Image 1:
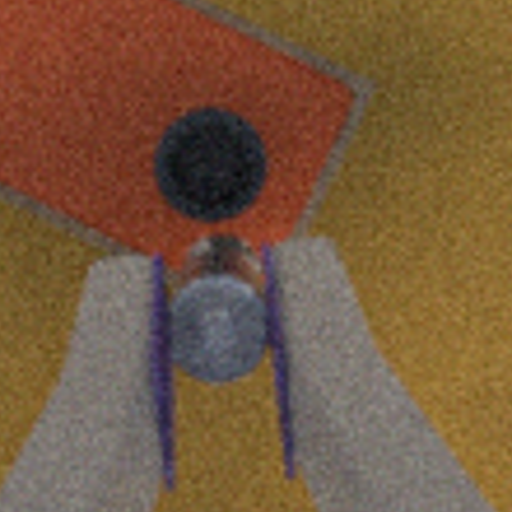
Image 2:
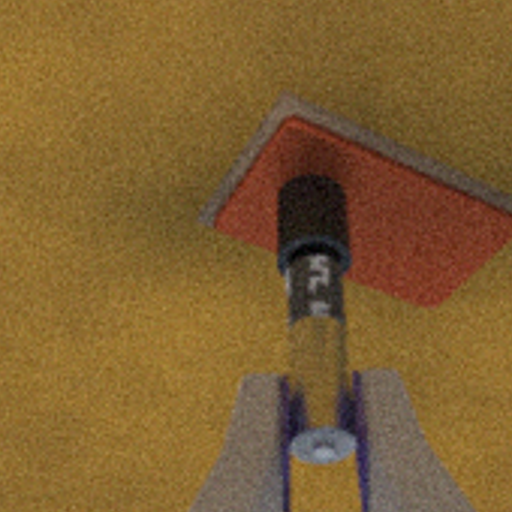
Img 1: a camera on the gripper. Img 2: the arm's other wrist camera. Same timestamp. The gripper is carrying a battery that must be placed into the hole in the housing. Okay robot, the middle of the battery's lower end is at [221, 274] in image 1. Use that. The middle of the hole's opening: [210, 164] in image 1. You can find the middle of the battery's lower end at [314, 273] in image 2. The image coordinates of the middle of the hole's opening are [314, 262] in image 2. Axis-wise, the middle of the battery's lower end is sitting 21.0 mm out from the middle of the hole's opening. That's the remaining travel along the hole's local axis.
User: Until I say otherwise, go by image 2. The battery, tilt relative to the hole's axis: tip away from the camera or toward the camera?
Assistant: Away

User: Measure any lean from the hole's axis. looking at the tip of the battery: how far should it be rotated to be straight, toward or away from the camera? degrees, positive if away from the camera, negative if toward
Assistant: -2°

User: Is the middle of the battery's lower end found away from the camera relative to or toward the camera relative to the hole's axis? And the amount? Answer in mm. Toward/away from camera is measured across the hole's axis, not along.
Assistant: Toward, 18.9 mm

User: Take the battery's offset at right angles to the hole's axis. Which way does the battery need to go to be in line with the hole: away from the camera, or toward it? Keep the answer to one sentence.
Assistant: It needs to go away from the camera.
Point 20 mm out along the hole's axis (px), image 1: [208, 167]
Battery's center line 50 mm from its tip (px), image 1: [217, 330]
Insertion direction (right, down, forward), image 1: [0.00, 0.11, 0.99]
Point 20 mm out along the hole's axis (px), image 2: [316, 316]
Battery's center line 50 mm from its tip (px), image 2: [323, 447]
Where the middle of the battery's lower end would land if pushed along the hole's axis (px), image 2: [311, 216]
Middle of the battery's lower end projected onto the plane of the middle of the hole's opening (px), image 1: [222, 262]

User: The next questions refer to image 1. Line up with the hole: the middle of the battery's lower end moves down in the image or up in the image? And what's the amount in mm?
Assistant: Up, 18.8 mm

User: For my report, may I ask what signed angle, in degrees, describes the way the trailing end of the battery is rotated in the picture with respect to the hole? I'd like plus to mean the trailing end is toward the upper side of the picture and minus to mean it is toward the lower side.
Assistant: -2°

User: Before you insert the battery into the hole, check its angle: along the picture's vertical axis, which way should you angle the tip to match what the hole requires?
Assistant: Down
